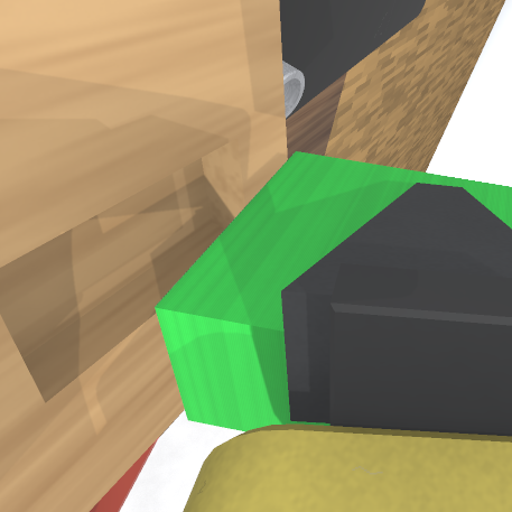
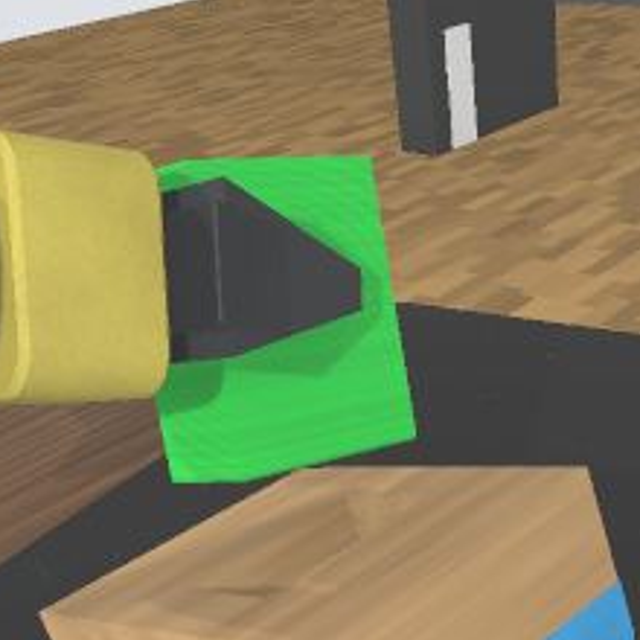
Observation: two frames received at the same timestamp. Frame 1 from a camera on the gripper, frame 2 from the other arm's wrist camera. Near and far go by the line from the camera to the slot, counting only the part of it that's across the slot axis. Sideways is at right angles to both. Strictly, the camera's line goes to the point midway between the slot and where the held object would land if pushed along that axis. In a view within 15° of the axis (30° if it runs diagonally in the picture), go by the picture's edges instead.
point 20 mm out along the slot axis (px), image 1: (230, 282)
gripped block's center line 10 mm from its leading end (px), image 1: (291, 273)
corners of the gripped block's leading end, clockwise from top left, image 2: (176, 483), (341, 443), (414, 439), (247, 481)
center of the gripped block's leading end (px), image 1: (247, 265)
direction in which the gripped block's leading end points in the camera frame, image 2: [0.15, 0.97, 0.19]
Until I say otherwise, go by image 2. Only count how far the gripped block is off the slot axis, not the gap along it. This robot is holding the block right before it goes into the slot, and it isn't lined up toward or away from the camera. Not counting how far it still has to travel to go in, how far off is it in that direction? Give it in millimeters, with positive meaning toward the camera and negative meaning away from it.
-3 mm
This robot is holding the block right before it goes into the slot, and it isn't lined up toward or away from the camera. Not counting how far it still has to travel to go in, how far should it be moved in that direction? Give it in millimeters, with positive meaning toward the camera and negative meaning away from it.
+3 mm
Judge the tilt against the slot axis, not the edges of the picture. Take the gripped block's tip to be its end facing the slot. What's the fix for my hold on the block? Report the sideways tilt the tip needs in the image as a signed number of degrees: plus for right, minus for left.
9°
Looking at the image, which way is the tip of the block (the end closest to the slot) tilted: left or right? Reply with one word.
left
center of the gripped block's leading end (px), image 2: (298, 460)
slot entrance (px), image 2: (308, 542)
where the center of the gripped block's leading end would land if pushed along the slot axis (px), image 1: (175, 237)
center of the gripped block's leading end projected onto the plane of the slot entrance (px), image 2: (324, 532)
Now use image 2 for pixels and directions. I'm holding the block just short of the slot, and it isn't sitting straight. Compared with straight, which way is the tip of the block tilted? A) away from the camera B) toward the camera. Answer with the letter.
B
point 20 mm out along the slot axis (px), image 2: (281, 468)
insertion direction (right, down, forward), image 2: [0.27, 0.90, 0.36]
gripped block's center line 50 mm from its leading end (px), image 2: (260, 254)
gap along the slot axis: 20 mm
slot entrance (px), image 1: (155, 251)
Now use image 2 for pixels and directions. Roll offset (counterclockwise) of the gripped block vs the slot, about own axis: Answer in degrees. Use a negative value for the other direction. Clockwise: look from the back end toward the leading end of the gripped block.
0
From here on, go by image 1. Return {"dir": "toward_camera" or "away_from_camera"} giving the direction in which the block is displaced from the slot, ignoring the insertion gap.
{"dir": "away_from_camera"}
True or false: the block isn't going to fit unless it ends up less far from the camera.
True
